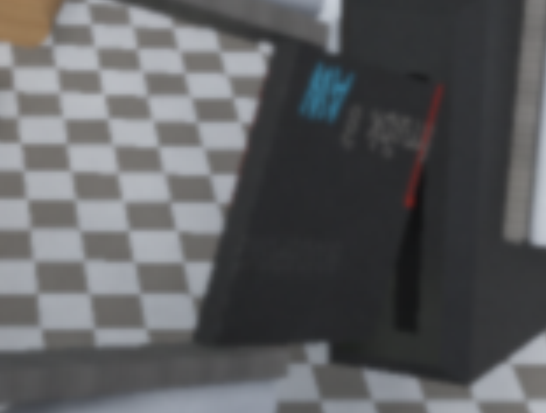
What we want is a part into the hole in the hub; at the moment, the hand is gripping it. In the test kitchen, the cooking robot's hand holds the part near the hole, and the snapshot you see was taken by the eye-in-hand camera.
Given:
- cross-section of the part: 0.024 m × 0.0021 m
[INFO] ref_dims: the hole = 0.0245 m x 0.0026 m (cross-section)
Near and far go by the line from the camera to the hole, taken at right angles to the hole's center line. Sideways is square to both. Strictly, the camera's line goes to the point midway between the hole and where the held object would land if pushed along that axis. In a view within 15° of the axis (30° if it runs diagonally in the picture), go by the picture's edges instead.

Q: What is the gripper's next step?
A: Tilt the part's tail end 10.7° down in the image and 6.5° away from the camera, pivoting on its leading end. Turn it 9.4° counterclockwise, as seen from its tail end. Then push it straight in.
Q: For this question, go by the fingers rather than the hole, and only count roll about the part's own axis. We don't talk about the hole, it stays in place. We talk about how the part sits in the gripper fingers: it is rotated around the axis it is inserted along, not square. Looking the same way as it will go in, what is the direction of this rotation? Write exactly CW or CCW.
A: CW
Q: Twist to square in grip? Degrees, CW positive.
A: -9.4°
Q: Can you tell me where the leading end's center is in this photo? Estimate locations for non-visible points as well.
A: (399, 211)
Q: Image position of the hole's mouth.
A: (410, 205)
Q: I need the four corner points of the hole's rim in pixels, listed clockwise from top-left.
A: (403, 72), (429, 75), (418, 334), (392, 330)
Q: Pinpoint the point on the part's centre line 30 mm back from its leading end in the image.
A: (255, 194)
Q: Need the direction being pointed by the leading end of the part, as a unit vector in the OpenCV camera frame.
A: [0.46, 0.05, 0.88]
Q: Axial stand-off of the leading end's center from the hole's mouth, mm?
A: 3 mm
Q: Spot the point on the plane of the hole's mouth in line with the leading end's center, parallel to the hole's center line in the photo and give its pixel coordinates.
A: (410, 206)
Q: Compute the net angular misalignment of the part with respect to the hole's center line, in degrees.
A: 12.5°
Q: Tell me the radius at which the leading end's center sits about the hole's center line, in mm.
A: 0 mm
